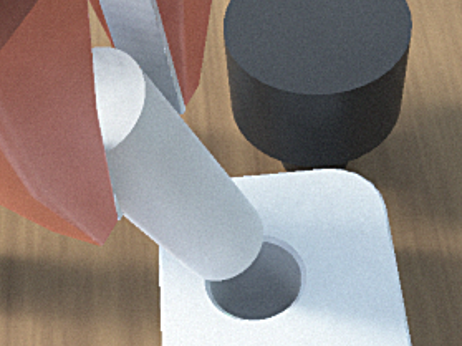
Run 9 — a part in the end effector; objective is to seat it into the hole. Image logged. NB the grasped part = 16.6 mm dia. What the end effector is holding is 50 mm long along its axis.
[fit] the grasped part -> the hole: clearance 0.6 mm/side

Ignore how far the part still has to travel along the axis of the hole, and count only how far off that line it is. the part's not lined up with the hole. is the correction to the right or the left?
to the right
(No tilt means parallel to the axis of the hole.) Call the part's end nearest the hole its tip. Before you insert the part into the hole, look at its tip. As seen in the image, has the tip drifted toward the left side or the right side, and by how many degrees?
The right side, 17 degrees
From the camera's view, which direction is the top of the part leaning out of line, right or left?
Left
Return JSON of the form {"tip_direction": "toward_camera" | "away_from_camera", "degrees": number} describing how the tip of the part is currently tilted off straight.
{"tip_direction": "away_from_camera", "degrees": 9}
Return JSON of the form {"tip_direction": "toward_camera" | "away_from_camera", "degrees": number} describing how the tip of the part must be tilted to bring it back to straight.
{"tip_direction": "toward_camera", "degrees": 9}
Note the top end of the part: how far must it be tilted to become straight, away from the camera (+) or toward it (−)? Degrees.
9°
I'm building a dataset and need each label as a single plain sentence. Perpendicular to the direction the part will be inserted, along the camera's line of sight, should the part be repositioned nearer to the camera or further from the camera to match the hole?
It should be repositioned nearer to the camera.
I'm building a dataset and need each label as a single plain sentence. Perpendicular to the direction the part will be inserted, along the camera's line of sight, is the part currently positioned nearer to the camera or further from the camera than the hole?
It is positioned further from the camera.
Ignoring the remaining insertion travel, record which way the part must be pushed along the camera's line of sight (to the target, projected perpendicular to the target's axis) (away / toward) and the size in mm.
Toward, 3.3 mm
